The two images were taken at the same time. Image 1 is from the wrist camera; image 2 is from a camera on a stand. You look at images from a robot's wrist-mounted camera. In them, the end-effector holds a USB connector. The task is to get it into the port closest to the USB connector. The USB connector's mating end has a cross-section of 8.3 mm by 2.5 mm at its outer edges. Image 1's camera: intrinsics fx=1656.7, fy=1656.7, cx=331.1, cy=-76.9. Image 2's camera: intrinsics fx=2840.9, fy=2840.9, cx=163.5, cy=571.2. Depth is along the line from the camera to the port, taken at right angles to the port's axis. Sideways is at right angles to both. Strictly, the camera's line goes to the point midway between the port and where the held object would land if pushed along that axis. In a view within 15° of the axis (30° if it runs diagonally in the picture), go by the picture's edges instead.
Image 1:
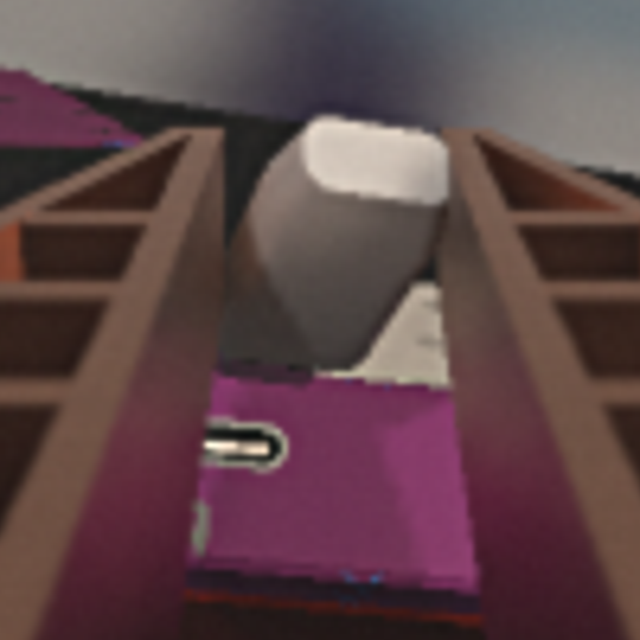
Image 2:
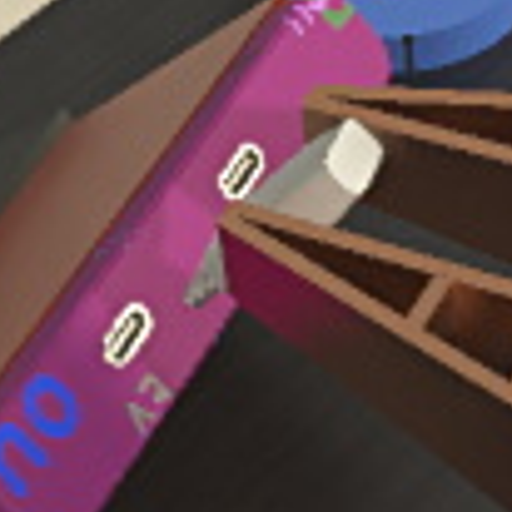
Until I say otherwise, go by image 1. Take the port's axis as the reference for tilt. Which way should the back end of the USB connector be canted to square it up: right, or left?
It should be canted left.
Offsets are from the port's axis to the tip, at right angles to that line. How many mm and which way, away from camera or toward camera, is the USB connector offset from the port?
1.1 mm away from the camera.
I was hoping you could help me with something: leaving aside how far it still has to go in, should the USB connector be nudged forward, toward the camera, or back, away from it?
forward
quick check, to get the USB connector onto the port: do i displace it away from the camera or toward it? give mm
toward the camera, 1.1 mm
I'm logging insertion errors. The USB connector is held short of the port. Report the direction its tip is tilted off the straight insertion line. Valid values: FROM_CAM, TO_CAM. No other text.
TO_CAM
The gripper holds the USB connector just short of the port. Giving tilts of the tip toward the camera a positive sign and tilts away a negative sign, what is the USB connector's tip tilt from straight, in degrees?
+8°
